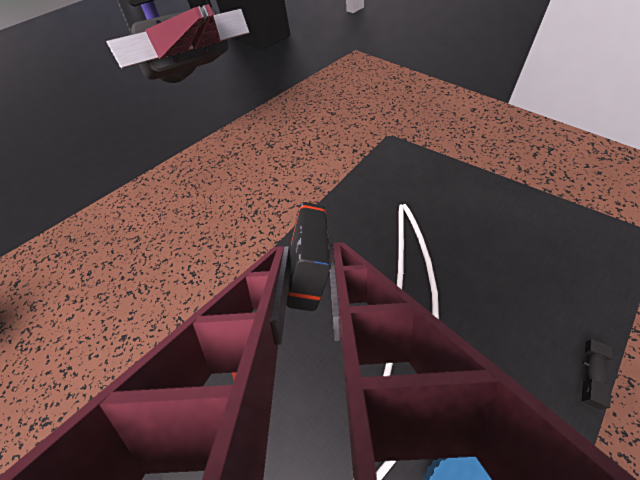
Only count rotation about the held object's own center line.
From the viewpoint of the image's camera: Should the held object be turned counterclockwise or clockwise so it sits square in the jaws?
counterclockwise
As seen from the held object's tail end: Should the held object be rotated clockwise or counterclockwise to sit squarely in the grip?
counterclockwise
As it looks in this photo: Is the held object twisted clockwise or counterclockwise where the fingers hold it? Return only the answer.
clockwise
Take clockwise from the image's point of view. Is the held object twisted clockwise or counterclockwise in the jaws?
clockwise
